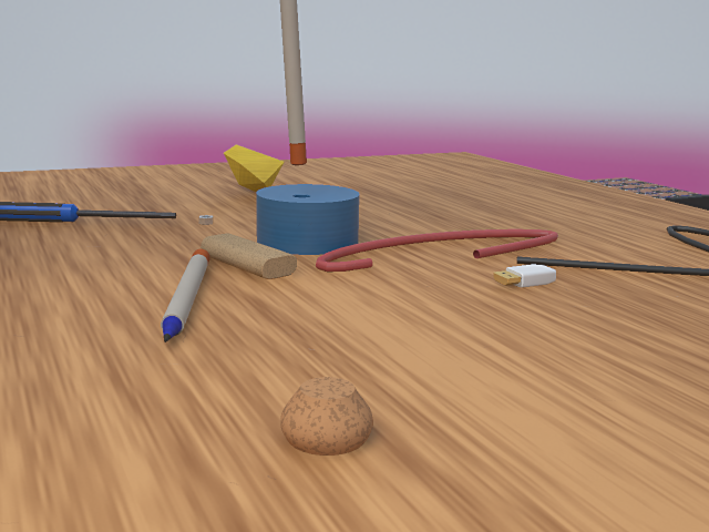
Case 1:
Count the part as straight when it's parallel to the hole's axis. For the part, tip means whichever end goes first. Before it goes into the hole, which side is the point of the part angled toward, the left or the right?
It's angled toward the right.

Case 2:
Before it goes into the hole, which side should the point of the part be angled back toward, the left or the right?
It should be angled back toward the left.

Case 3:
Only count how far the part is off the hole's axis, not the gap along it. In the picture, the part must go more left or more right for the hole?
More right
